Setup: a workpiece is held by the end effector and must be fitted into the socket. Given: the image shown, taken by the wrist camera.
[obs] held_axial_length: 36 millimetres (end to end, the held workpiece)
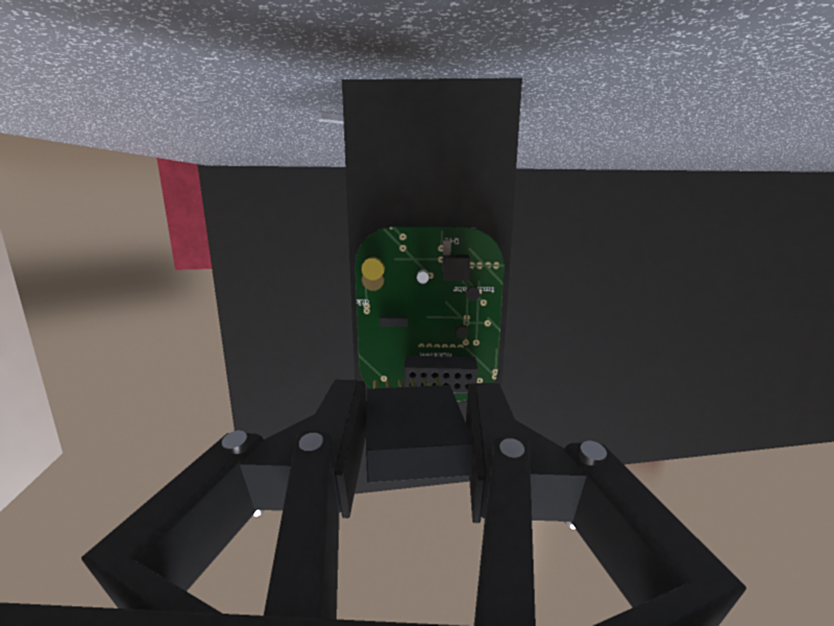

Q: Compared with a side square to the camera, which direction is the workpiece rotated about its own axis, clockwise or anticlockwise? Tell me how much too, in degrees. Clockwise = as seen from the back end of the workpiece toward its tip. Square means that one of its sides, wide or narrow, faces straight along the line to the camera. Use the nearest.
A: clockwise, 9°

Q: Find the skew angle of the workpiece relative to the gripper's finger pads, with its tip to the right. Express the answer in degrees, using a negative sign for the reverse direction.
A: -9

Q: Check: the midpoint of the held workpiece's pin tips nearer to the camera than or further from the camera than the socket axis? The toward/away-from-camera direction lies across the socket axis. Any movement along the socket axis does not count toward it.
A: nearer

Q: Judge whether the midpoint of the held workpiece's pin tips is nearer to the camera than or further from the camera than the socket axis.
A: nearer

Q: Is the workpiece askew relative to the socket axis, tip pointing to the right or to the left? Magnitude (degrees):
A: left, 9°

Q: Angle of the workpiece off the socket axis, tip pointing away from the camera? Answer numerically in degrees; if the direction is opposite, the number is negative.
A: 1

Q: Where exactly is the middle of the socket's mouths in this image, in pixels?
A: [440, 380]

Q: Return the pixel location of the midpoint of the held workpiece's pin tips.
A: [406, 386]

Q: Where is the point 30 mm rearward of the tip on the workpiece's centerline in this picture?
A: [417, 447]

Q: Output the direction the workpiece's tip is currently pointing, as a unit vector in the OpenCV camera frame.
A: [-0.11, -0.27, 0.96]

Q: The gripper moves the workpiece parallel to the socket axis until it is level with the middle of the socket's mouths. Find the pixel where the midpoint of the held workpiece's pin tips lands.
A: [409, 370]

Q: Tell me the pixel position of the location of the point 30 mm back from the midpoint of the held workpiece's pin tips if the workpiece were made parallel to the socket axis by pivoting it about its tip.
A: [396, 449]
